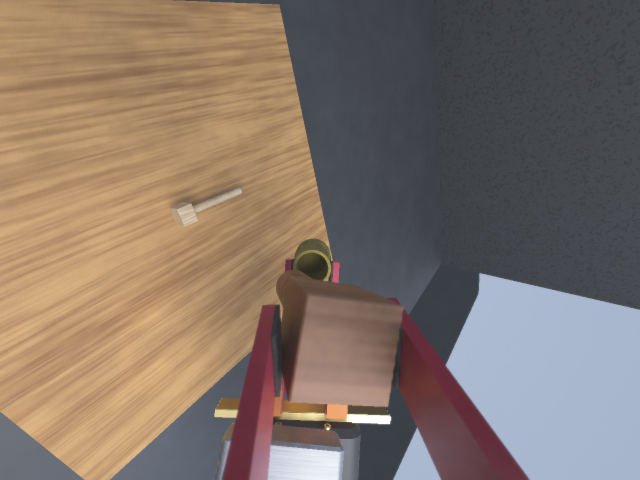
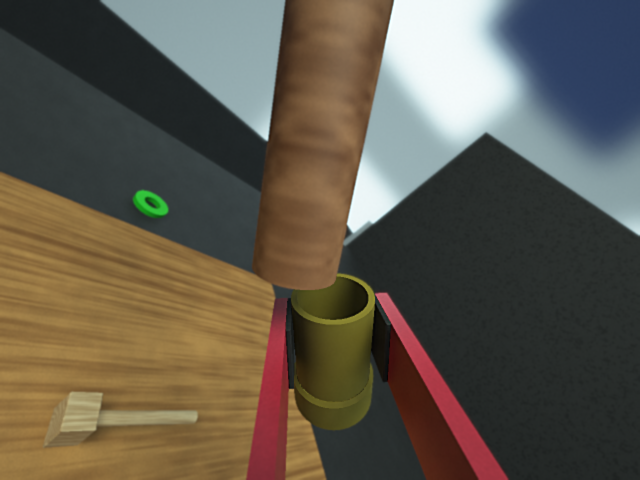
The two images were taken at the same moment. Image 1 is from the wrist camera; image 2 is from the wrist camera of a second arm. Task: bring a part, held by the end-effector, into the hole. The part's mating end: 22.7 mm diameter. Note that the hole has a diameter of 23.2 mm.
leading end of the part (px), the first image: (293, 287)
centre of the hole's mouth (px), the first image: (311, 268)
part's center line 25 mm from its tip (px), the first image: (299, 294)
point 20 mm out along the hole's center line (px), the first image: (311, 276)
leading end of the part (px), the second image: (294, 270)
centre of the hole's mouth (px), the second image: (332, 295)
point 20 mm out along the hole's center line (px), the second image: (332, 240)
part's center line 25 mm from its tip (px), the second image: (310, 177)
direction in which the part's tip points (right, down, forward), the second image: [-0.18, 0.95, 0.27]
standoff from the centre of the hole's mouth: 0.0159 m
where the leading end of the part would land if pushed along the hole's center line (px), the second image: (297, 316)
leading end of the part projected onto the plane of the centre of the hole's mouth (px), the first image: (295, 280)
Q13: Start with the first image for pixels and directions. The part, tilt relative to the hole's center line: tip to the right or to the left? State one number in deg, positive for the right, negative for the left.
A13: -11
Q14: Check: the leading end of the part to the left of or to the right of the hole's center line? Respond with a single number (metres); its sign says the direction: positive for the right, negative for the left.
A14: -0.0102
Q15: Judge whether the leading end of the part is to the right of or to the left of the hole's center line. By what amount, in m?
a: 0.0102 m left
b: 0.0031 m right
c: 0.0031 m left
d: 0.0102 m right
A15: a
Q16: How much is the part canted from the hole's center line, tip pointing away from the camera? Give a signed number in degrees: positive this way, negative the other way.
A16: 10
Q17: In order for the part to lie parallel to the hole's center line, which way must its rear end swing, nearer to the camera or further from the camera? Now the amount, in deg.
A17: further, 10°
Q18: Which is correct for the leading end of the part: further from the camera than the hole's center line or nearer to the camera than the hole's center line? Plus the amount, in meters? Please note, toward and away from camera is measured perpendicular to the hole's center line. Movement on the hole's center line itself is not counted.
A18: further, 0.0104 m
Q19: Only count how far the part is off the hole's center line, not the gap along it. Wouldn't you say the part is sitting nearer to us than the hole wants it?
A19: No
